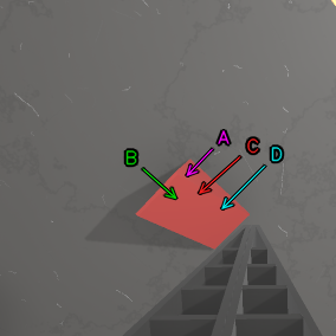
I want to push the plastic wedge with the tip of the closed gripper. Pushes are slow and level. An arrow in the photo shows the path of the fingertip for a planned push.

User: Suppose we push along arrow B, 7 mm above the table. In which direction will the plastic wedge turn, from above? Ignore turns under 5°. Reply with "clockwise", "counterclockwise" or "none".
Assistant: counterclockwise
